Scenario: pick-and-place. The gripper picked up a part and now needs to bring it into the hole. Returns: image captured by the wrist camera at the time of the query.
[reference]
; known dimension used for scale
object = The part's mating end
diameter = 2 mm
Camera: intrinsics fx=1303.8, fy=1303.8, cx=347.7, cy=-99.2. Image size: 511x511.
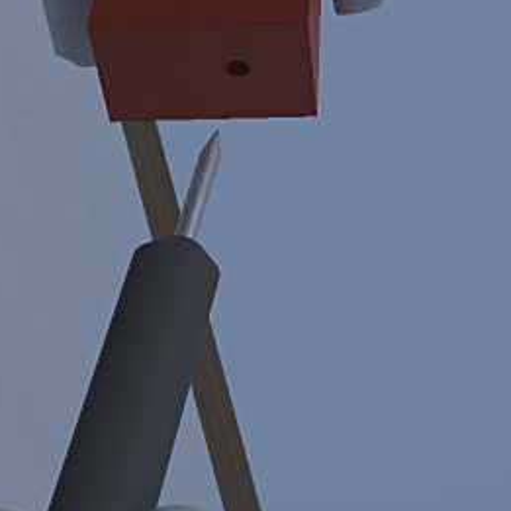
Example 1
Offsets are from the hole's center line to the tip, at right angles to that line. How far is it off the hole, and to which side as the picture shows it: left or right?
1 mm to the left

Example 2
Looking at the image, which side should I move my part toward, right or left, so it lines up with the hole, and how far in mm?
Right, 1 mm

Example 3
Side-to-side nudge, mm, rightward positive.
1 mm

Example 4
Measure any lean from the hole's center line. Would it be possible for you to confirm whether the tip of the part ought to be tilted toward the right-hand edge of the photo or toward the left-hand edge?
It ought to be tilted toward the left-hand edge.

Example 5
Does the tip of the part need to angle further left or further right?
Further left

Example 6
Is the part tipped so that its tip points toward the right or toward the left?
Its tip points toward the right.

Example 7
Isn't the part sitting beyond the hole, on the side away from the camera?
No

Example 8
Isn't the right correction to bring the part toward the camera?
No

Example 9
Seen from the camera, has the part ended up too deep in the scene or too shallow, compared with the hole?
Too shallow

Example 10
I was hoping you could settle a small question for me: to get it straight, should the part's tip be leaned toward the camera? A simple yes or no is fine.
No
